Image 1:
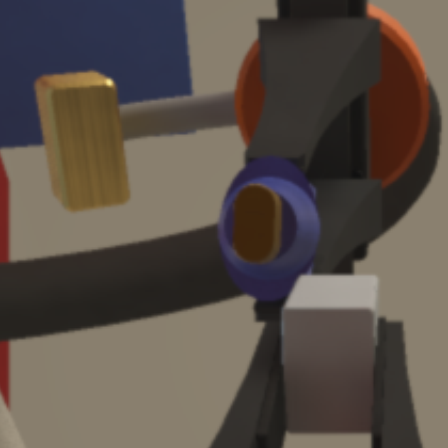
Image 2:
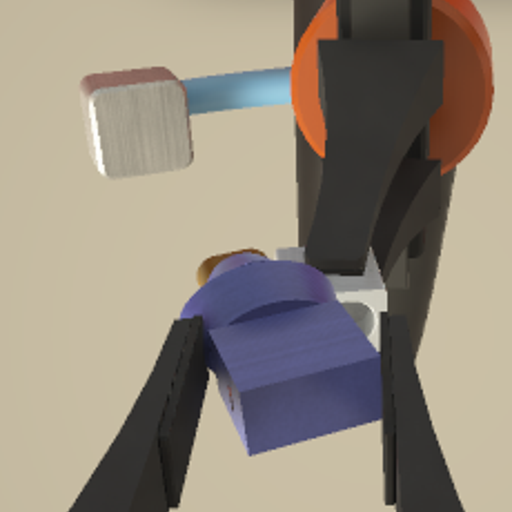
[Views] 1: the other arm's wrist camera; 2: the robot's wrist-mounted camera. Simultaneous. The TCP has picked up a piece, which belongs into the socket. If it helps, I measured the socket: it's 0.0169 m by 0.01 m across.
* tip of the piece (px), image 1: (254, 223)
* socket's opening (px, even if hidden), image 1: (339, 332)
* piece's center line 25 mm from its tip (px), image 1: (272, 230)
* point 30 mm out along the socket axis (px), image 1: (348, 294)
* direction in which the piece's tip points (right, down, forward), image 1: [0.00, 0.04, -1.00]
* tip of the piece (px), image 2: (232, 269)
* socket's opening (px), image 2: (335, 324)
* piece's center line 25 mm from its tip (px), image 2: (267, 326)
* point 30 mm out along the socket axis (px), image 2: (354, 403)
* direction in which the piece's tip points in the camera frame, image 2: [-0.37, -0.46, 0.81]
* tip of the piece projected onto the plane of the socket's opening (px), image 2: (232, 265)
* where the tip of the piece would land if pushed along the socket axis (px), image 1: (252, 224)
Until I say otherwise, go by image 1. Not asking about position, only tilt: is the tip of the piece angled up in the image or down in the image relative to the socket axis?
up
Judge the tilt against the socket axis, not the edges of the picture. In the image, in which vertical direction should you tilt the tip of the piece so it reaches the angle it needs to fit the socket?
Down
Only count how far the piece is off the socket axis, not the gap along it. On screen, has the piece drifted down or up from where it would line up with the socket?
Up
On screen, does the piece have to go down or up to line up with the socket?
Down
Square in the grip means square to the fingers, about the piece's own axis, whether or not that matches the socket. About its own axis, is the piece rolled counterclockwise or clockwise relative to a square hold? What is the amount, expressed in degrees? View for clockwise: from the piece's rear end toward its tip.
3° counterclockwise
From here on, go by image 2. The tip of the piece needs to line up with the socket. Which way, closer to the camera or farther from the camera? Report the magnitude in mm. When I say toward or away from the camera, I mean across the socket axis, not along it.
17.0 mm farther
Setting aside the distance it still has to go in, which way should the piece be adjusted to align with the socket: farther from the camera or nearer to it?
Farther
